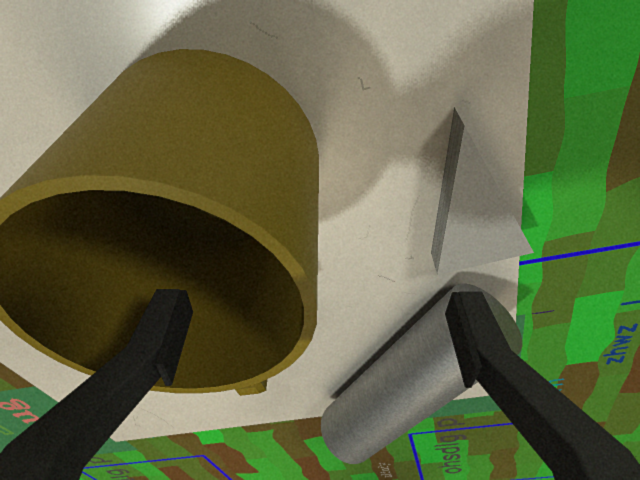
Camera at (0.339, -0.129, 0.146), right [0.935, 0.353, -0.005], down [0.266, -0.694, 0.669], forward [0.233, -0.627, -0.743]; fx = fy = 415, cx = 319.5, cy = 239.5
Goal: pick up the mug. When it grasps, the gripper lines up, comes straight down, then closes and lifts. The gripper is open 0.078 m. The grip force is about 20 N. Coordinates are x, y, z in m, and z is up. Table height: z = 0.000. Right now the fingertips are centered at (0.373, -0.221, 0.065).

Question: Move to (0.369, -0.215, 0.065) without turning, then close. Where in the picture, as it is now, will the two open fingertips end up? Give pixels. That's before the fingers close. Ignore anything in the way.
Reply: (177, 286) and (444, 288)

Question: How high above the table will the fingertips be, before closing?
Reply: 0.065 m

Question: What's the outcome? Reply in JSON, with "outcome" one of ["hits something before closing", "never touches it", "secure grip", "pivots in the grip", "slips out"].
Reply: {"outcome": "secure grip"}
